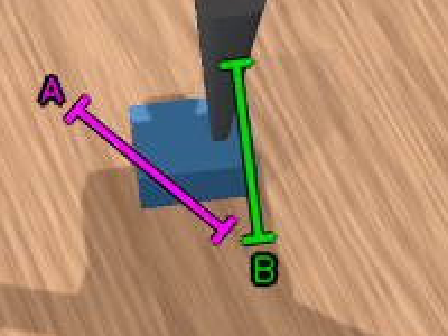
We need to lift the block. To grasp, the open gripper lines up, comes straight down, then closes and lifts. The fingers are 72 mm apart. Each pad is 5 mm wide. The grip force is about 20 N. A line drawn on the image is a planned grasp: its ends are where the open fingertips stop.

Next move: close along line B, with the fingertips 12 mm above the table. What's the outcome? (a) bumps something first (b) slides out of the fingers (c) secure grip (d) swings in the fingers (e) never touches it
c
